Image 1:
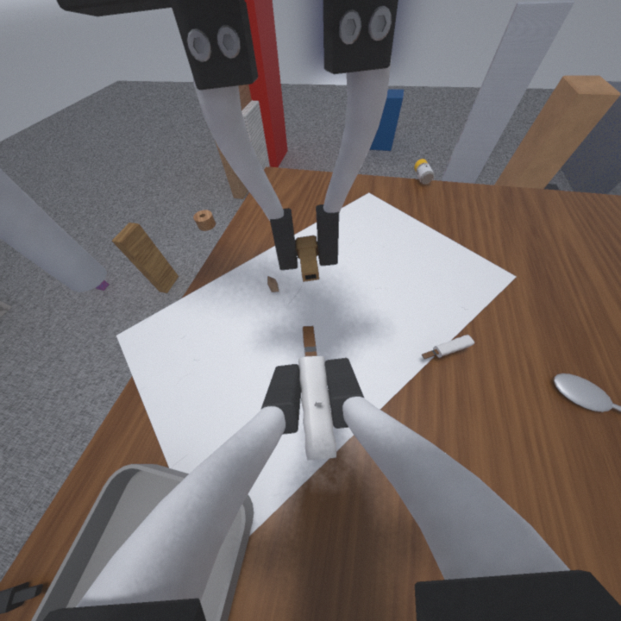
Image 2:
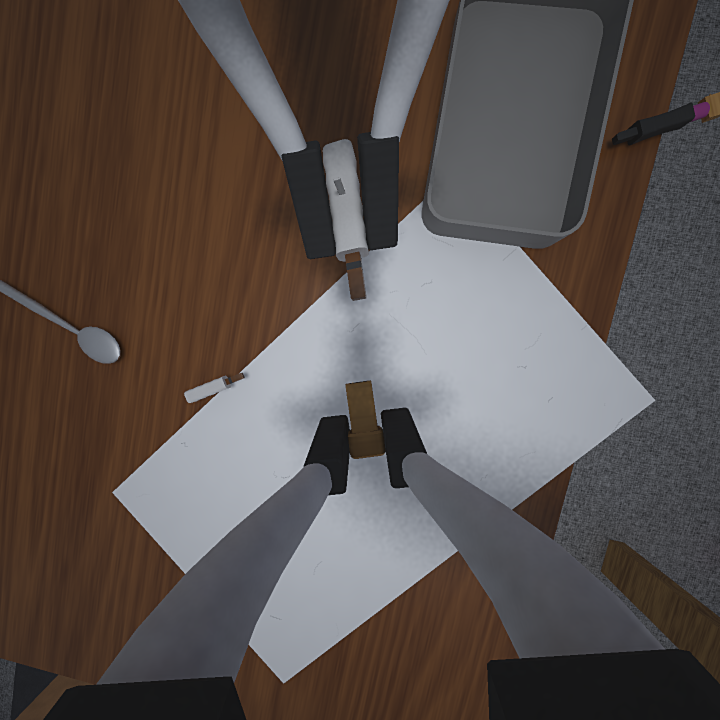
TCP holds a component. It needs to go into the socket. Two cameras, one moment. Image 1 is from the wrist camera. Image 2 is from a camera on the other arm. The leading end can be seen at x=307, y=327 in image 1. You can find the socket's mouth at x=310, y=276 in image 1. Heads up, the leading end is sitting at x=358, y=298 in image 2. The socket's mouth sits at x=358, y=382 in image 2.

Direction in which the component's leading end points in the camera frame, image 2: [0.14, 0.99, 0.00]
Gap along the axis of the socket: 28 mm
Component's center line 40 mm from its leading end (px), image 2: x=342, y=180
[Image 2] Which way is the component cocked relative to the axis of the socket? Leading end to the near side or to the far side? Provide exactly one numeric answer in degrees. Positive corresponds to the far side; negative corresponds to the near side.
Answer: 0
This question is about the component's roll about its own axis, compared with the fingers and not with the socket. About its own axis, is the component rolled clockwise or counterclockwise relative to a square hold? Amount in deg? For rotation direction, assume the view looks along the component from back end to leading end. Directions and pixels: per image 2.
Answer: Hard to tell from this view: probably between 37° clockwise and 4° clockwise. I'd look again from closer, or from another side.
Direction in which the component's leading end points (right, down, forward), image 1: [-0.09, -0.88, 0.47]
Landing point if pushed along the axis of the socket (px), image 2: x=370, y=380
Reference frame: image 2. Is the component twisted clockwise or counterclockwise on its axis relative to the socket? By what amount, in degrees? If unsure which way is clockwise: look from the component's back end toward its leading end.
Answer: Can't tell exactly from this view: probably between 26° clockwise and 6° counterclockwise. I'd look again from closer, or from another side.
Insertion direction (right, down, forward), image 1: [-0.09, -0.88, 0.47]
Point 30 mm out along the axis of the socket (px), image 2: x=346, y=293
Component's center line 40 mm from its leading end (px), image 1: x=318, y=426
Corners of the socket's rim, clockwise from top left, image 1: x=305, y=275, x=315, y=274, x=316, y=278, x=305, y=279
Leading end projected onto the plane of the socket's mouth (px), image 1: x=302, y=277
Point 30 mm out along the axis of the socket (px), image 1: x=317, y=331
